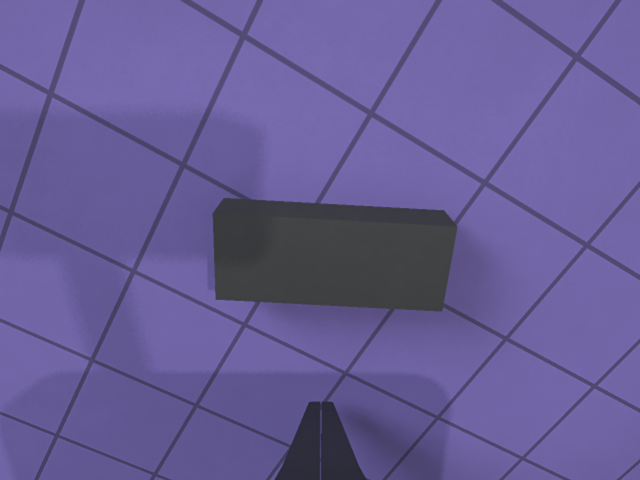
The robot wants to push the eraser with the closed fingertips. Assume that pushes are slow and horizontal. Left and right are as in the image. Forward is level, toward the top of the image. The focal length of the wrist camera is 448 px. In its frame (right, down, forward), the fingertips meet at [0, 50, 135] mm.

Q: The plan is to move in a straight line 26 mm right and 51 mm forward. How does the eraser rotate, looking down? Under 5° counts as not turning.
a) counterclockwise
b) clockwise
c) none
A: a

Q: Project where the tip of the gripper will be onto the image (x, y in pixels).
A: [422, 250]

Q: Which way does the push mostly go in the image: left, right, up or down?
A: up

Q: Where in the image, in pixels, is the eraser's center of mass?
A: [331, 254]
